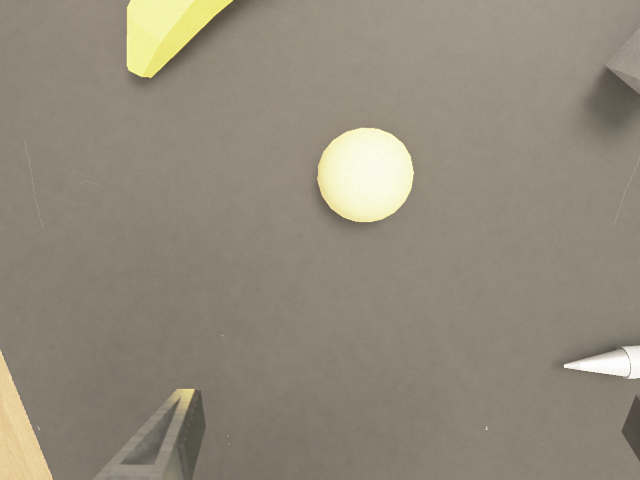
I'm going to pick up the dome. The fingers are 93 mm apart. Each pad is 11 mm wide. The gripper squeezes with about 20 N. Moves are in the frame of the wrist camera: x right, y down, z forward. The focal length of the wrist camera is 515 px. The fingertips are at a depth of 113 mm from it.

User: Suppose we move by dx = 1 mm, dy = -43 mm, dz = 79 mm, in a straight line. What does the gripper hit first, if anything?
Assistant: Nothing

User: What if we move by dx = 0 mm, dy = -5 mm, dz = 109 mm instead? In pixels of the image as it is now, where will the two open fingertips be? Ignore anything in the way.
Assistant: [260, 315] and [476, 317]

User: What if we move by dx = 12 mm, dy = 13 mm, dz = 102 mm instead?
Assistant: [286, 358] and [509, 361]

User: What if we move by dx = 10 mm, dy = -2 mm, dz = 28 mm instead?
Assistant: [263, 368] and [604, 371]

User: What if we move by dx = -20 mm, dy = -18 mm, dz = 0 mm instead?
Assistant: [115, 326] and [537, 330]
